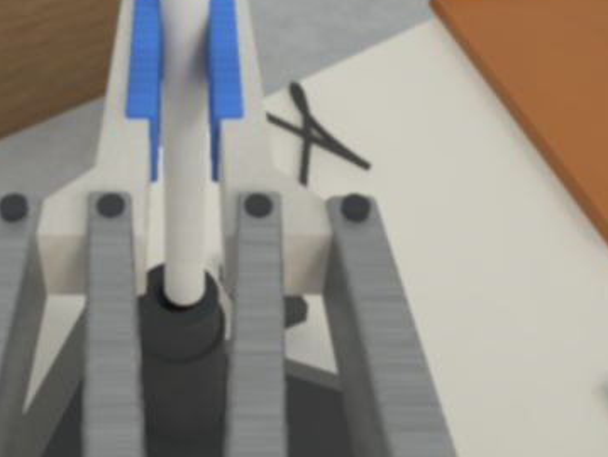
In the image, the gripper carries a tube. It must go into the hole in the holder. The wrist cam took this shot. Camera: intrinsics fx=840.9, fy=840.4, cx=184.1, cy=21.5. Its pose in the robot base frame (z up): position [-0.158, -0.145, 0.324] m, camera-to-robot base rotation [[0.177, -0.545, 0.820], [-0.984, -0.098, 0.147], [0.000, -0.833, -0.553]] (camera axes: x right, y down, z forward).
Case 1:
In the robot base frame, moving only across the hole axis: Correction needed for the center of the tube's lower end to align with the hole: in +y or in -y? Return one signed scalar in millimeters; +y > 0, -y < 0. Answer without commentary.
2.0

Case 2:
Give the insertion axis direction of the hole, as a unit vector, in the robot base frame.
[0.00, 0.00, -1.00]

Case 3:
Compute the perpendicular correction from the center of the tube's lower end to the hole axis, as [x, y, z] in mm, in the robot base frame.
[-0.3, 2.0, 0.0]

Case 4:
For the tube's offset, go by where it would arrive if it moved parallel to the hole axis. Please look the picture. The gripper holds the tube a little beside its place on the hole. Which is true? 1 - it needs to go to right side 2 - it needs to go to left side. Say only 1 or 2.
2

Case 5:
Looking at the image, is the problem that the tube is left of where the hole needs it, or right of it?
It's right of it.

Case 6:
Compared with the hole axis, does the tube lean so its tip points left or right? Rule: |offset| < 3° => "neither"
neither
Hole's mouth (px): [177, 293]
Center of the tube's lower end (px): [184, 288]
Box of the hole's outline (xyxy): [157, 277, 196, 309]
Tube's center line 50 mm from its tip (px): [184, 145]
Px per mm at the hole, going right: 3.8
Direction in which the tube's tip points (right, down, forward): [0.00, 0.83, 0.55]
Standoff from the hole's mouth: 2.0 mm
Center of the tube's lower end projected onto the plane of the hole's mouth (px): [184, 293]
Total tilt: 0.0°
